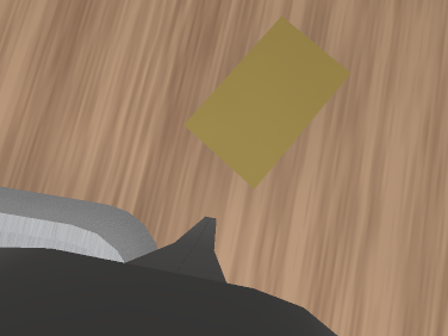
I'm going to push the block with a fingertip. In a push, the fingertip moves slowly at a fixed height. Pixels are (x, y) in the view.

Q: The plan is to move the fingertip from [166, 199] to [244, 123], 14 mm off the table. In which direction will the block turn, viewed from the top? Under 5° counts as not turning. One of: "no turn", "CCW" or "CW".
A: no turn
